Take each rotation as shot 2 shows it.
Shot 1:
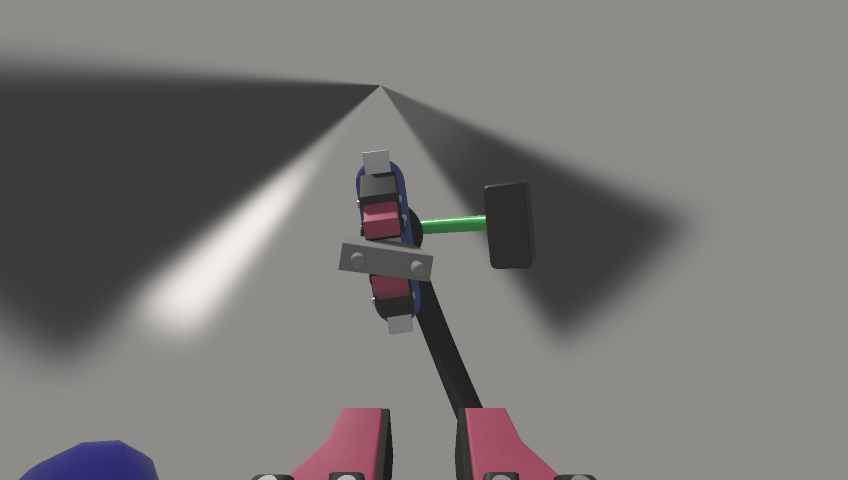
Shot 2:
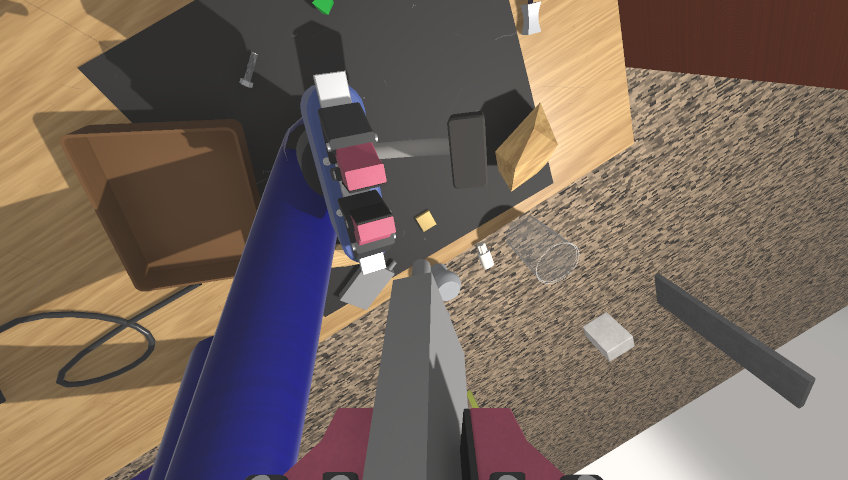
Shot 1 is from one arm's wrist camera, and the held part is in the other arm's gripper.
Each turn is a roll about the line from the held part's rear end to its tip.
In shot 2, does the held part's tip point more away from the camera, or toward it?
Away

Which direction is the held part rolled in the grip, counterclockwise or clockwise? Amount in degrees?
Counterclockwise, 17°
